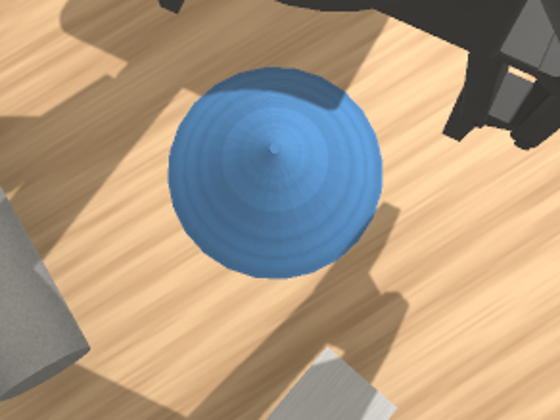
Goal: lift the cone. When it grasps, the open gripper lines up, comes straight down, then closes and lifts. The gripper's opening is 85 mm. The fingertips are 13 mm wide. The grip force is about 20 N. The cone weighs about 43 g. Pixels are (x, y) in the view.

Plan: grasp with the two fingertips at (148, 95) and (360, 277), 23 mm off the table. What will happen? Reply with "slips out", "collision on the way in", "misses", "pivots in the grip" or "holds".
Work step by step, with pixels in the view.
Way in: clear.
The fingers overlap it by 10 mm from their tips.
They meet a corner or a slope.
That's too steep for friction to hold.
Answer: slips out
